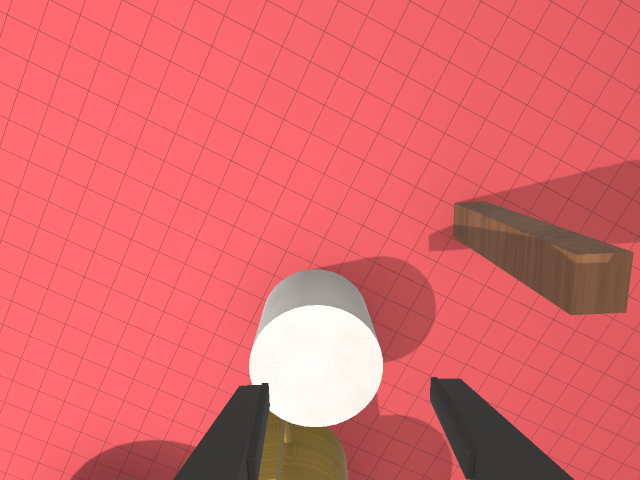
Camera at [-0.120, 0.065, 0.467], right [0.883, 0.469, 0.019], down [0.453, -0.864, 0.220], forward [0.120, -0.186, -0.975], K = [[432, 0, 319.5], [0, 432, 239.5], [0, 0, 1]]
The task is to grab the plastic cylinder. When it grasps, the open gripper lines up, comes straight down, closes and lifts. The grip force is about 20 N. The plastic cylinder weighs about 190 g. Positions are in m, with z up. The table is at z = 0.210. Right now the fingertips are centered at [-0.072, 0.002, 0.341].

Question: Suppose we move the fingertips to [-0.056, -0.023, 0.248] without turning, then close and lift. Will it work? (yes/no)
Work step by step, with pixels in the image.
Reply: Open fingertips: [291, 345] and [386, 341]
Their height above the table: 0.038 m
Way in: a finger hits the plastic cylinder at [285, 358].
Answer: no
